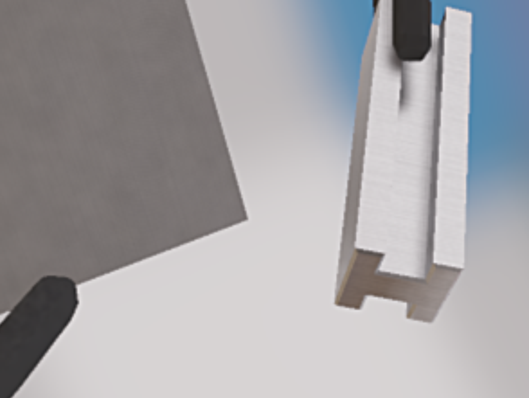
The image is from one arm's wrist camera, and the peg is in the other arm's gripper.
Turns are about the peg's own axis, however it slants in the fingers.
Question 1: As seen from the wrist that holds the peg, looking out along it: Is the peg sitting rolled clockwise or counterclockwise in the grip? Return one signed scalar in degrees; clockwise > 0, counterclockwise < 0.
-5.4
